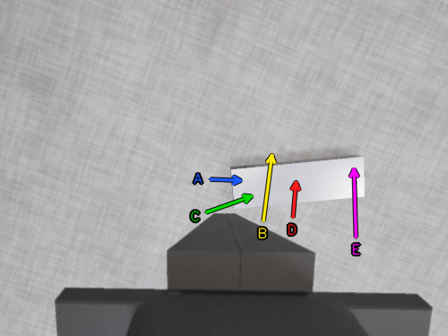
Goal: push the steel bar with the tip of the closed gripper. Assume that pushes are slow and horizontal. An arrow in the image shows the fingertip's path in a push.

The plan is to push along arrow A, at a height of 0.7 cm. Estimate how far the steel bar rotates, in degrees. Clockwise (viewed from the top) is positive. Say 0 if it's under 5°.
0
